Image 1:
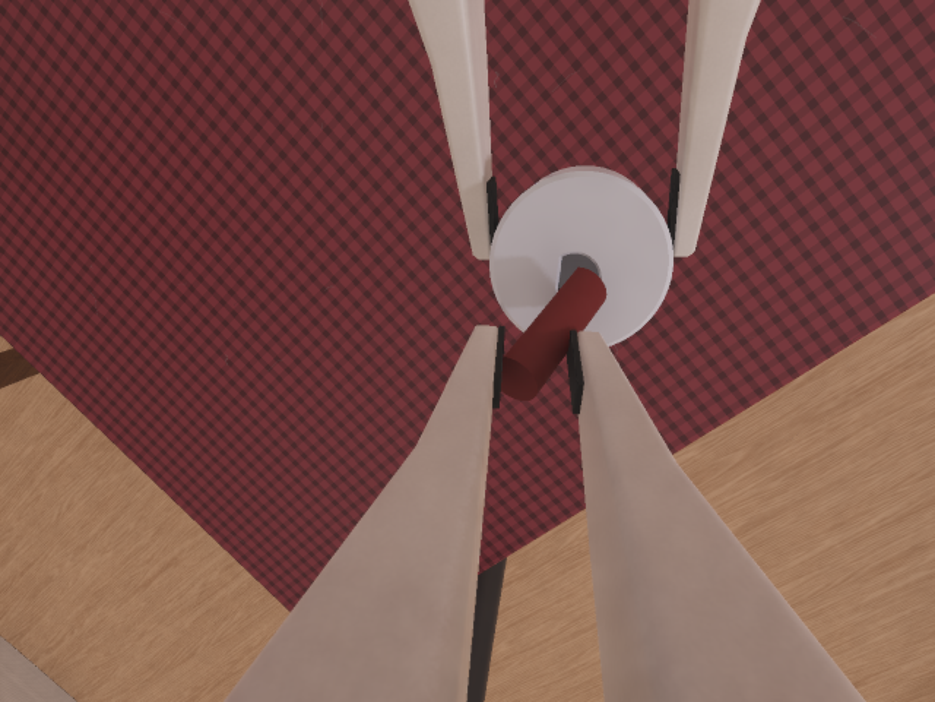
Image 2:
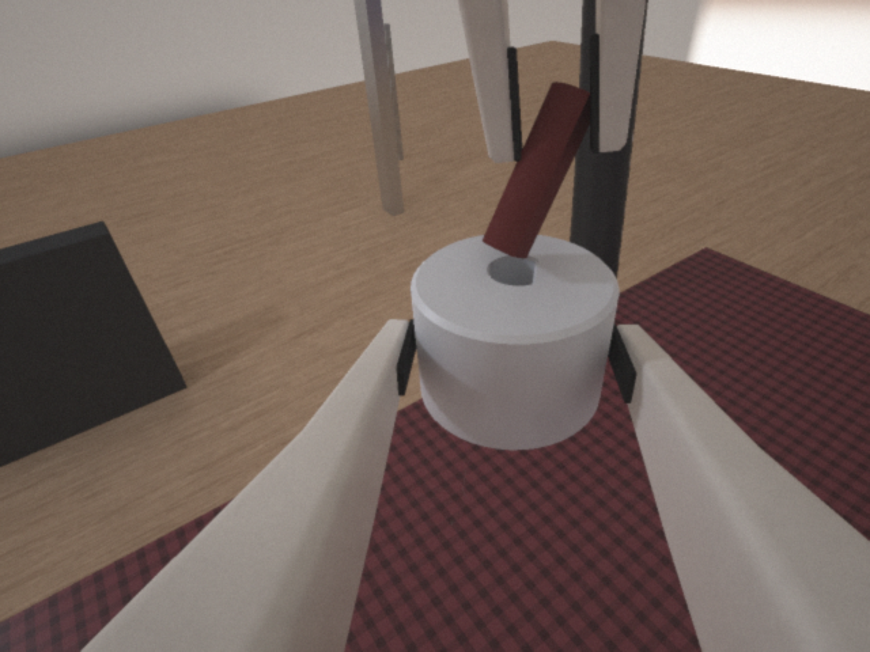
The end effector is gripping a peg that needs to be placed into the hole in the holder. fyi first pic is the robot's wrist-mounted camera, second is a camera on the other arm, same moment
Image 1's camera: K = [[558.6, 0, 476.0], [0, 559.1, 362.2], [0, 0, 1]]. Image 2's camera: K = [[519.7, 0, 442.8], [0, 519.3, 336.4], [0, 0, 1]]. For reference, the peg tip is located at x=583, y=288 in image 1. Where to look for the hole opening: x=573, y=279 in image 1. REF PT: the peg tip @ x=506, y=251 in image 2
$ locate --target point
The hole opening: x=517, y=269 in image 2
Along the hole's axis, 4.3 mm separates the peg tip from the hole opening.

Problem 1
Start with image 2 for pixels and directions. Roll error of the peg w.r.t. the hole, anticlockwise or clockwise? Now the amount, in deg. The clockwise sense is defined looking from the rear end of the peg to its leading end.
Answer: clockwise, 18°

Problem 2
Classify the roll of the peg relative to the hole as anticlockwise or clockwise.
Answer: clockwise

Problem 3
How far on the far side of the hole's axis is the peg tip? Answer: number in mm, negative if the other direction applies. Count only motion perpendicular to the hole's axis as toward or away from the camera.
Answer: 1.6

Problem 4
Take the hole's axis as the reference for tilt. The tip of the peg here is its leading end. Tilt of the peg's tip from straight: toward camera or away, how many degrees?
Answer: Toward, 23°

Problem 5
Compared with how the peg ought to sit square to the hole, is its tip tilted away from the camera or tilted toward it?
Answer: Toward it

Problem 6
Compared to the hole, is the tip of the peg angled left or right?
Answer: Left.

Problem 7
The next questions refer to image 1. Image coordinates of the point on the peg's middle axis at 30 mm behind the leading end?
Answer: x=532, y=354

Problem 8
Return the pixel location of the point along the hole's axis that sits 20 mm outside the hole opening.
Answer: x=571, y=296

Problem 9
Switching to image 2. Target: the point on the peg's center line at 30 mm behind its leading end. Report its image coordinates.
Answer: x=559, y=136

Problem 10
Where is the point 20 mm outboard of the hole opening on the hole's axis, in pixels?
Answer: x=520, y=195

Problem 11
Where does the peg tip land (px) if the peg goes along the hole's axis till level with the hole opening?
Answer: x=506, y=266

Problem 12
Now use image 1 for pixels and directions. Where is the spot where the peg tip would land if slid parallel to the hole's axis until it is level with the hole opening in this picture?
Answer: x=583, y=285

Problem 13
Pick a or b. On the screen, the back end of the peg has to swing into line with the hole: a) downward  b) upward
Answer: b

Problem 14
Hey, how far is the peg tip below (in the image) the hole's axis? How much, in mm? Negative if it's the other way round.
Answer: 1.6

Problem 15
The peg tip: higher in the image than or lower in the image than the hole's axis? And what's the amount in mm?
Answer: lower, 1.6 mm
